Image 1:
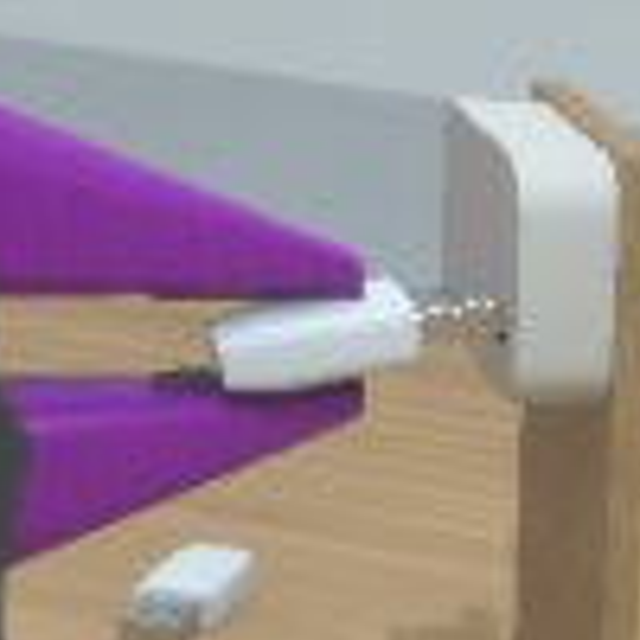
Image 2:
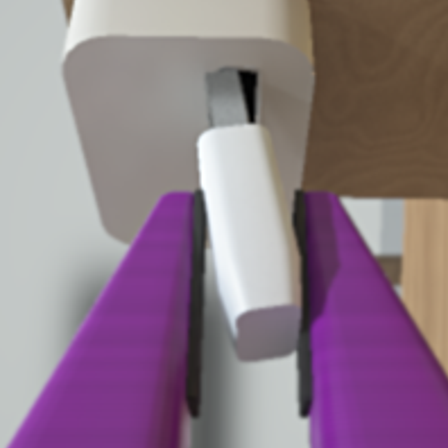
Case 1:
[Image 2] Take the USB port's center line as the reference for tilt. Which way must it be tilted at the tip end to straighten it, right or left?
right

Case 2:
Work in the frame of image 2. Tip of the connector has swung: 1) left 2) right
1

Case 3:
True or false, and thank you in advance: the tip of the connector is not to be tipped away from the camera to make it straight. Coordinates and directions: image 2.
True

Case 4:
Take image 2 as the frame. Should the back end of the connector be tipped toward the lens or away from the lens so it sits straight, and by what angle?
Away from the lens, 2°

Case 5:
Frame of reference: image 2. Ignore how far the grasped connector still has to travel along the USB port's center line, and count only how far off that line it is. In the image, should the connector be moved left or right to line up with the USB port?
Right
